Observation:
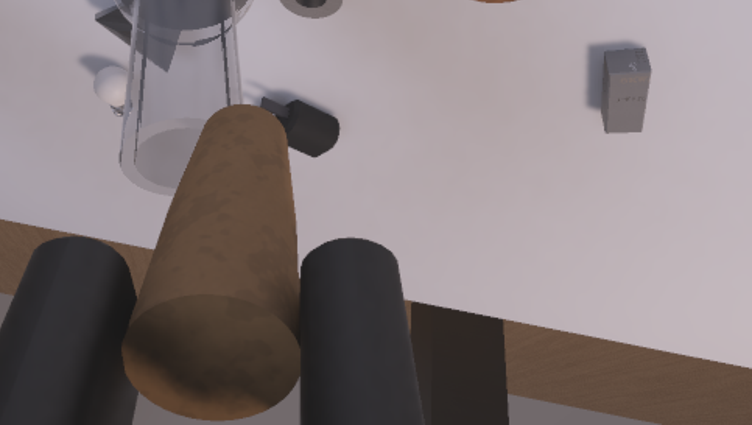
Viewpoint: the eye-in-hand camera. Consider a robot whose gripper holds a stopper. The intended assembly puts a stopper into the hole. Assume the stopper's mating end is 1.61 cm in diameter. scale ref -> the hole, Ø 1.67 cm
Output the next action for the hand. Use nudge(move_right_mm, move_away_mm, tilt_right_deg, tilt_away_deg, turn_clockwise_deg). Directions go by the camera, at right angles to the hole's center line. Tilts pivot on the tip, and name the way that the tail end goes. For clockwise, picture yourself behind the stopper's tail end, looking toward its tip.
nudge(-9.5, 9.8, 9, 19, 0)
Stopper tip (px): [244, 141]
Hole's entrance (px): [185, 159]
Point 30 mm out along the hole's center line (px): [185, 345]
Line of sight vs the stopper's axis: 33°
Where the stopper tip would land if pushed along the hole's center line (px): [241, 118]
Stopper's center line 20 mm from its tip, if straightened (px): [255, 263]
